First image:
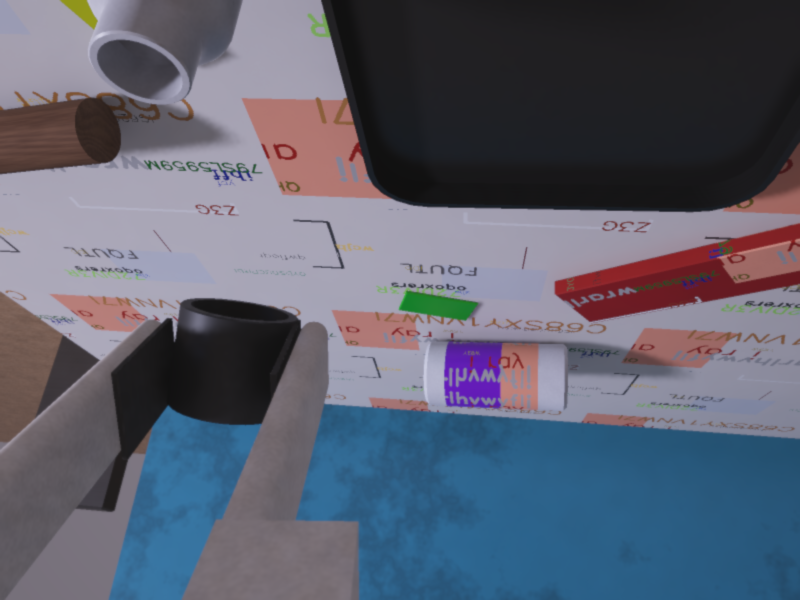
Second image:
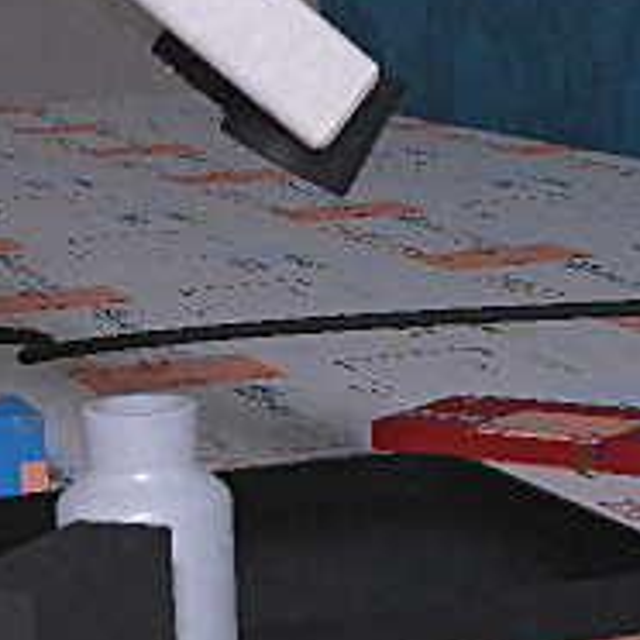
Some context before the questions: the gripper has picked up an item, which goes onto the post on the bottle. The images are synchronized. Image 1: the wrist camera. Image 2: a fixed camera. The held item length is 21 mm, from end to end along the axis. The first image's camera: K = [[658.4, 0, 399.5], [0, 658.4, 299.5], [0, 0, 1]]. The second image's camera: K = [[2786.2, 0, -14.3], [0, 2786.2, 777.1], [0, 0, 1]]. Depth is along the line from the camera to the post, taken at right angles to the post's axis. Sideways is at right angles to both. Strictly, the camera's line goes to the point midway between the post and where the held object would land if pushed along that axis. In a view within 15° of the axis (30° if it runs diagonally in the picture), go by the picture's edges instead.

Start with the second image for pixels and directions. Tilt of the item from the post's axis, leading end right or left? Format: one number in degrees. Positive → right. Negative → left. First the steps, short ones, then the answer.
Leading end at (281, 162)
10 mm back along its center line: (310, 110)
If it were straight, that would be at (279, 103)
The difference has a component of 30.8 px right
At about 5.9 px/mm, that's 30.8 / 5.9 = 5.2 mm
Its back end leans asin(5.2 / 10) = 31° that way, so its leading end points left
Final answer: -31
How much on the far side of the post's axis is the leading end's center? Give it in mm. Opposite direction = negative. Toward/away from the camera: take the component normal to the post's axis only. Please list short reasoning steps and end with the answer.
The second image: leading end at (281, 162), post at (139, 404)
The first image: leading end at (240, 309), post at (140, 71)
Let g be the gap along the axis, d the offset away from the second image's camera, and s the offset to the right in the second image
s ≈ 25.8 mm
In the second image it looks 39.7 mm out along the axis: 0.98 g + 0.18 d = 39.7
In the first image it looks 33.1 mm across the axis (right is positive): 0.94 d + 0.34 s = 33.1
Solving: g = 35.8 mm, d = 25.9 mm
Final answer: 25.9
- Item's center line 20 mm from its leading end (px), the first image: (227, 399)
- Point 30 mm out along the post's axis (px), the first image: (96, 200)
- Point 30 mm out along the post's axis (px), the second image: (130, 223)
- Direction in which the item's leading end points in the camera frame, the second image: [-0.46, 0.83, 0.30]
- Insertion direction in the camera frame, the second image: [0.07, 0.95, 0.30]
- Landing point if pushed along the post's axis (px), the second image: (288, 369)
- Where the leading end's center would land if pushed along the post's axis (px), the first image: (270, 171)
